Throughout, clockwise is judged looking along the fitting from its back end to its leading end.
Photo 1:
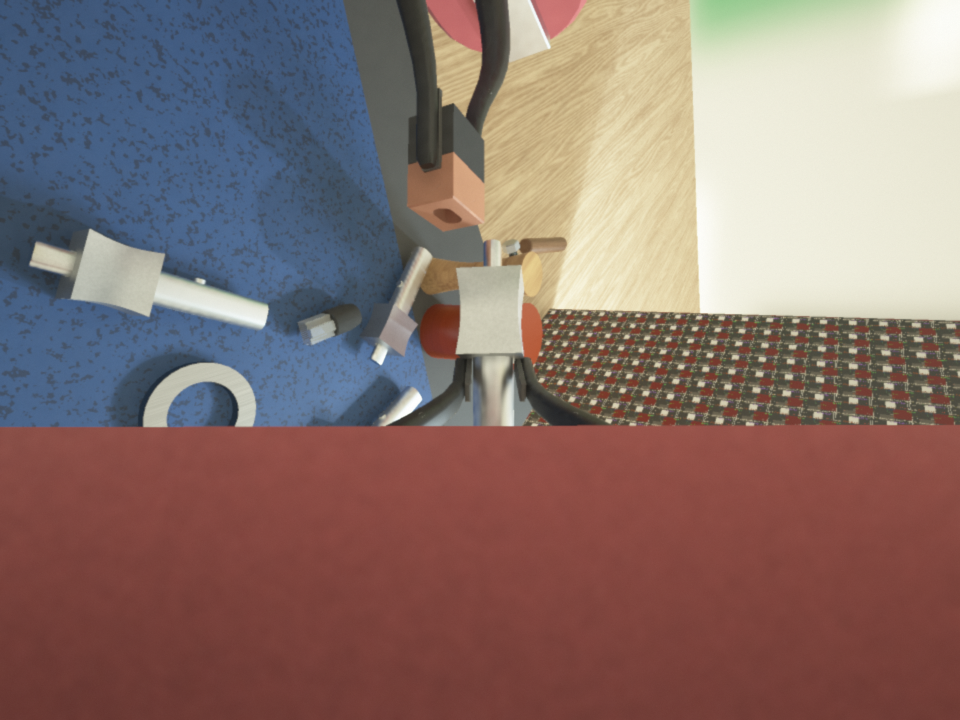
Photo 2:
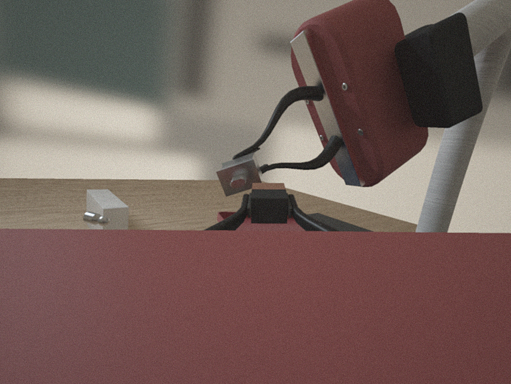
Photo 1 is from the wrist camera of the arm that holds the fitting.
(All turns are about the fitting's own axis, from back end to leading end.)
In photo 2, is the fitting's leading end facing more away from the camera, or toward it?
Toward
